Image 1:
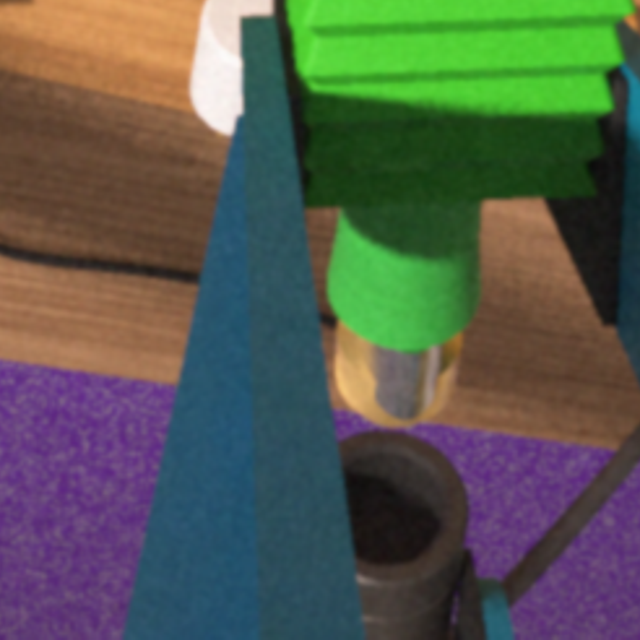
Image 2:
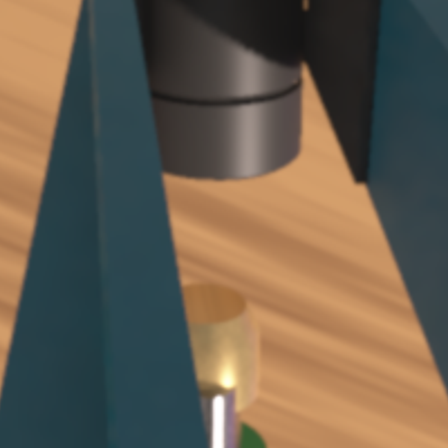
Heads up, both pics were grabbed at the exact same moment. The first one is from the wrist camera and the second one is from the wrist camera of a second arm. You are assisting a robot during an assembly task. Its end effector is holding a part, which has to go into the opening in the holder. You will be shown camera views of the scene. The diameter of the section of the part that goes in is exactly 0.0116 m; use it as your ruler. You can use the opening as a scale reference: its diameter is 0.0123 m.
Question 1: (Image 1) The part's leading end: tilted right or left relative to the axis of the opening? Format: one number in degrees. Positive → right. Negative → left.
0
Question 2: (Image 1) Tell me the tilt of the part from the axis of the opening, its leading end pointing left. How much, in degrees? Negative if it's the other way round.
0
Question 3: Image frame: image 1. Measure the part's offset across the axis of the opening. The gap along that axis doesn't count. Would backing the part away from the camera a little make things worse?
Yes
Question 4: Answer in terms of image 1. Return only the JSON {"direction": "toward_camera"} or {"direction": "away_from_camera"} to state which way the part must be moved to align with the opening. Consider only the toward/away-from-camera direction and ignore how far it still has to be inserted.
{"direction": "toward_camera"}
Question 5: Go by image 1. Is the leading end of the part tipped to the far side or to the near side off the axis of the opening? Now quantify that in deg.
0°
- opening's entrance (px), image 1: (385, 503)
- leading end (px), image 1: (394, 388)
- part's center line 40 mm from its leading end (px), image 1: (420, 107)
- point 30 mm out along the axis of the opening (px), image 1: (399, 336)
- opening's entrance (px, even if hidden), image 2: (212, 147)
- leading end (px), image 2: (204, 302)
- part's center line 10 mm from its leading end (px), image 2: (203, 390)
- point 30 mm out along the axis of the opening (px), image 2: (209, 420)
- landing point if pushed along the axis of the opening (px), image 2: (206, 139)
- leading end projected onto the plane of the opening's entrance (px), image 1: (386, 483)
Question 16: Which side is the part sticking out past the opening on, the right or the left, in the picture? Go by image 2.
left
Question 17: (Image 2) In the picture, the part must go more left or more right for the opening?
More right
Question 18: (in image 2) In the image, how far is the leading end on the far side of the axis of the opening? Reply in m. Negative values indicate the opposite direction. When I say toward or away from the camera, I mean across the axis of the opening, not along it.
0.0022
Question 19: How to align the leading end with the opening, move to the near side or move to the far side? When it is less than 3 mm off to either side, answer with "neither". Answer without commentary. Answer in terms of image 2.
neither
